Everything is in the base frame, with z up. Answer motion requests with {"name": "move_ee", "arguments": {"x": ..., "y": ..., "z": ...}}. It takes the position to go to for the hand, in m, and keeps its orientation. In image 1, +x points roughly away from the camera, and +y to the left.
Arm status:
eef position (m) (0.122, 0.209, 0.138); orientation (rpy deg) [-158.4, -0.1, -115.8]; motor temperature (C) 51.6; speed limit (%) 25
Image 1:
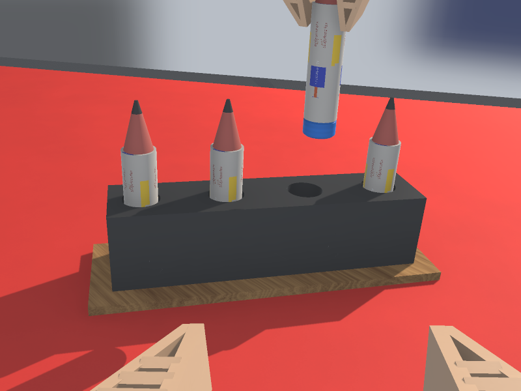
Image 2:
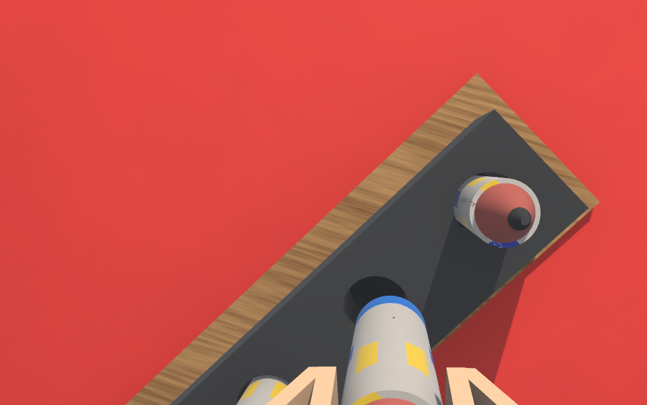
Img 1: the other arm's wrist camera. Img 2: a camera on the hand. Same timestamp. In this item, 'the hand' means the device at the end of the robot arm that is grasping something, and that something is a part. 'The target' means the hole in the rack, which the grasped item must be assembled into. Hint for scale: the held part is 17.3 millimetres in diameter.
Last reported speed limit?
25%
